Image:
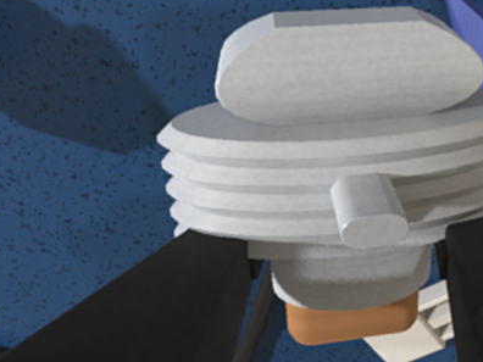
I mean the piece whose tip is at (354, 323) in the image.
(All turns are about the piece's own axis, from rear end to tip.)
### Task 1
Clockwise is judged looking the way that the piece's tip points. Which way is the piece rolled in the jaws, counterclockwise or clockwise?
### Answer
counterclockwise
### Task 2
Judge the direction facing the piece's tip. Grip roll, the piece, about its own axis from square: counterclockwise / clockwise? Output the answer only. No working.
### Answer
clockwise
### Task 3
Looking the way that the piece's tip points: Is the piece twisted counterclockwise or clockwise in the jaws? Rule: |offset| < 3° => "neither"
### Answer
counterclockwise
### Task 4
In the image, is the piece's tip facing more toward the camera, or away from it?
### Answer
away
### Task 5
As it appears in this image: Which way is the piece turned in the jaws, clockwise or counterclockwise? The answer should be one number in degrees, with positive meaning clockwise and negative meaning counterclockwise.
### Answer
-10.8
